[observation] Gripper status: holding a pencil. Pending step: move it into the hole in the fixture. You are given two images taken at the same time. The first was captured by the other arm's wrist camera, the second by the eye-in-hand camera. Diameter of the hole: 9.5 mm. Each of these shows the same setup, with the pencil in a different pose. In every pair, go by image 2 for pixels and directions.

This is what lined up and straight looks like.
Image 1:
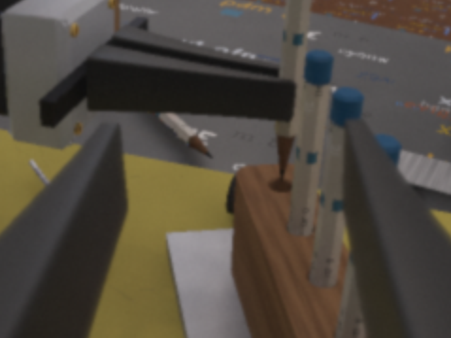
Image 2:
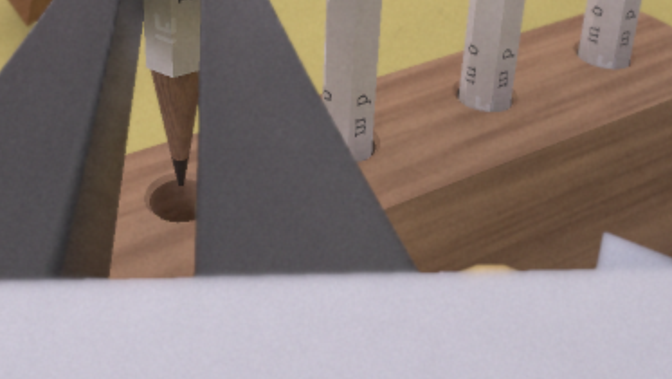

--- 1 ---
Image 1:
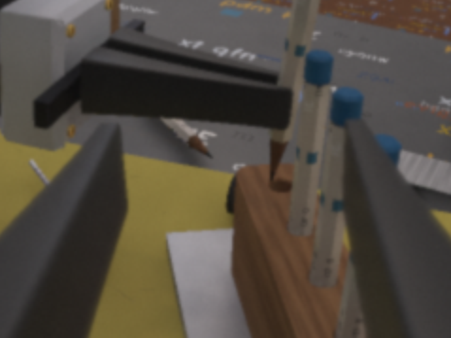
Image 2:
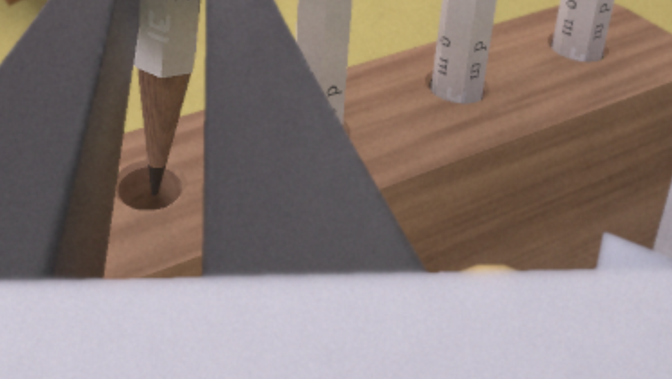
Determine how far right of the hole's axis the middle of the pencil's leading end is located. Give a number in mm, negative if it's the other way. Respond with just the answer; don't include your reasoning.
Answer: +0.6

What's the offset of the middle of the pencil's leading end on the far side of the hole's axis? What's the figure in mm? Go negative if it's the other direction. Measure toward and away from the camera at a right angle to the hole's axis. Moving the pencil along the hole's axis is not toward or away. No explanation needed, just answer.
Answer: -4.0

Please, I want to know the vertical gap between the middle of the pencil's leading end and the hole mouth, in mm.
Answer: 1.5

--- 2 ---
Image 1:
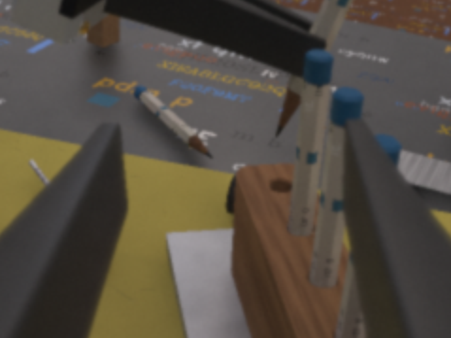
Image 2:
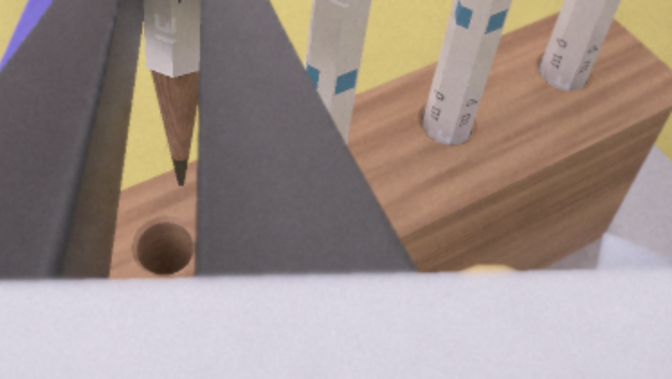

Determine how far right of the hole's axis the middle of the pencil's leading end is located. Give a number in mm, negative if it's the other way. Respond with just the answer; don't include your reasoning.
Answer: +2.9

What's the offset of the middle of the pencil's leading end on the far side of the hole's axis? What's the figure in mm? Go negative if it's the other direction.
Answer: -3.2

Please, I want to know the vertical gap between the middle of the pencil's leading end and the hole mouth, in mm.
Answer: 22.4
